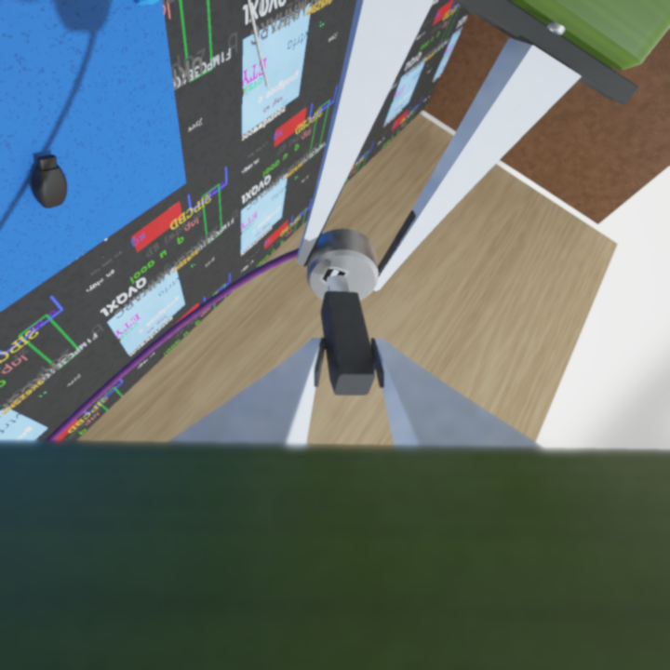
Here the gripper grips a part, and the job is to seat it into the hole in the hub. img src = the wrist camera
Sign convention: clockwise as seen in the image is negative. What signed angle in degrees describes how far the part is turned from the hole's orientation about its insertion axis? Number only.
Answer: 14.5
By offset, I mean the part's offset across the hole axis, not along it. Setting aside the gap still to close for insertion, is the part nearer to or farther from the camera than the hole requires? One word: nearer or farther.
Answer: nearer
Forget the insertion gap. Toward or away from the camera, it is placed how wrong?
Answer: Too much toward the camera
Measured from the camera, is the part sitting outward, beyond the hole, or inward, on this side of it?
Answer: Inward
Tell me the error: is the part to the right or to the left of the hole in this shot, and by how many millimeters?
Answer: To the right, 0.7 millimeters
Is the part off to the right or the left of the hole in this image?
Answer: The right
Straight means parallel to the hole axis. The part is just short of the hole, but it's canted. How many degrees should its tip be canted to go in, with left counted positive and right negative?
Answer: -6.6°
